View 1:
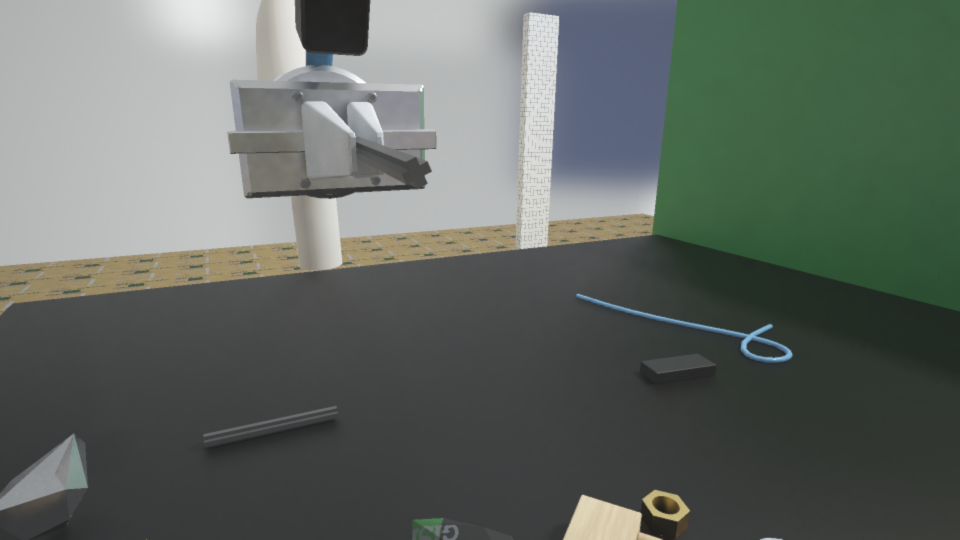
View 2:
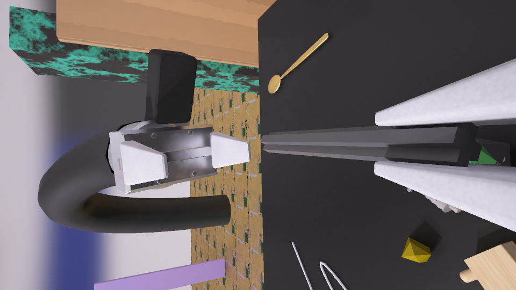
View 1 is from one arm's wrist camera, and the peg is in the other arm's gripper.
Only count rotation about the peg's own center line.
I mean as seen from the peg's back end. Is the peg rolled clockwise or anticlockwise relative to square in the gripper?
Clockwise

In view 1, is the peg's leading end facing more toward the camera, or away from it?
Toward

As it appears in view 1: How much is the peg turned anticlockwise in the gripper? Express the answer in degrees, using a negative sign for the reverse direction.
23.4

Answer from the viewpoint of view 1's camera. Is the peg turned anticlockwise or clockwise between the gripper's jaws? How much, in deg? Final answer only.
Anticlockwise, 23.4°
